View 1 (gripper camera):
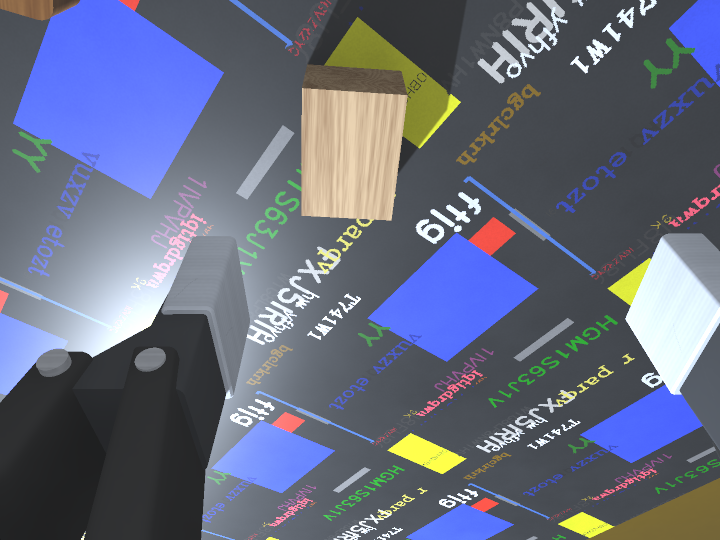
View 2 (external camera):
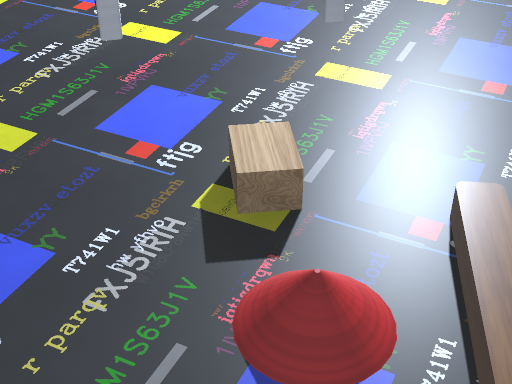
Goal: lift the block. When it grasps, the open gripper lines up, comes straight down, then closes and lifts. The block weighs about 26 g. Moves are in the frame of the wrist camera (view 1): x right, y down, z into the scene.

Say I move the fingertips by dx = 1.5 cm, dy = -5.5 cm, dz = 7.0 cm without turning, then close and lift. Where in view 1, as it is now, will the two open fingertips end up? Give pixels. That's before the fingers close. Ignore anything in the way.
[326, 127] and [576, 126]

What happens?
A finger hits the block on the way in.

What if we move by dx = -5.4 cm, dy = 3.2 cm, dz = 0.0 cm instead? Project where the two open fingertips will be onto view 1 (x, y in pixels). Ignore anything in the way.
[9, 419] and [408, 415]

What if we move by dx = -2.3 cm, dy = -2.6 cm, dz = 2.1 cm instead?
[176, 184] and [515, 183]

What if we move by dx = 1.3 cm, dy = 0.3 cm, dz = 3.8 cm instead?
[315, 288] and [615, 286]

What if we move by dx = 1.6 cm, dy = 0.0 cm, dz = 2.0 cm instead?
[320, 280] and [660, 278]
